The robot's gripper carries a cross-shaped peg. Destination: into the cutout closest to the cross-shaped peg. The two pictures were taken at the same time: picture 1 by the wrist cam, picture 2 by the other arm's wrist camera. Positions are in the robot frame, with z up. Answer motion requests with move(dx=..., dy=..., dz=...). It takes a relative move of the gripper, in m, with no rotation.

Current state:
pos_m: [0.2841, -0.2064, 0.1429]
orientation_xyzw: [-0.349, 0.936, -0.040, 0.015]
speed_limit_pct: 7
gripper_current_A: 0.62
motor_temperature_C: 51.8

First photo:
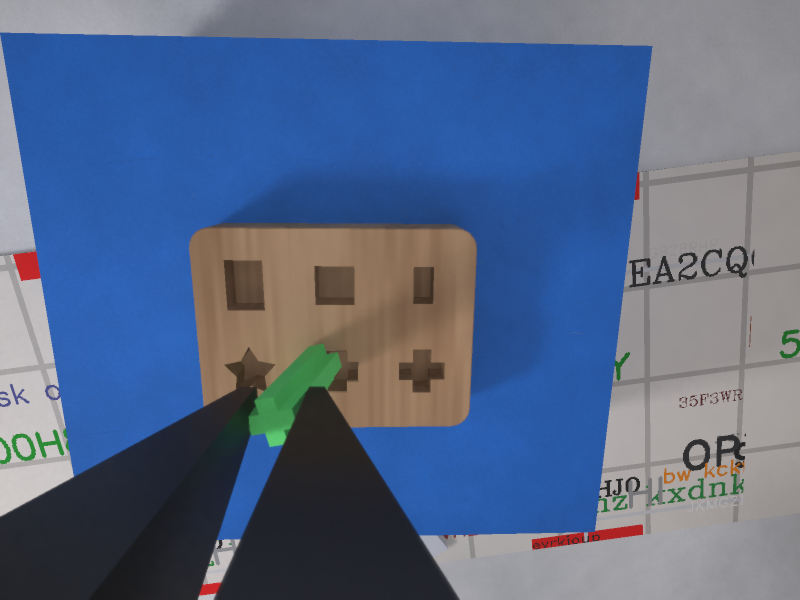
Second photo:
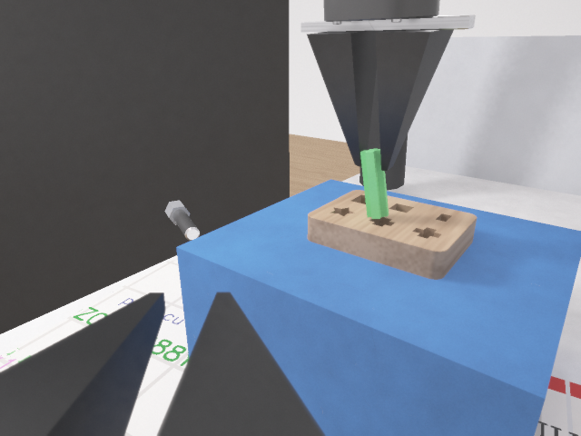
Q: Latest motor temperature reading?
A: 51.8 C
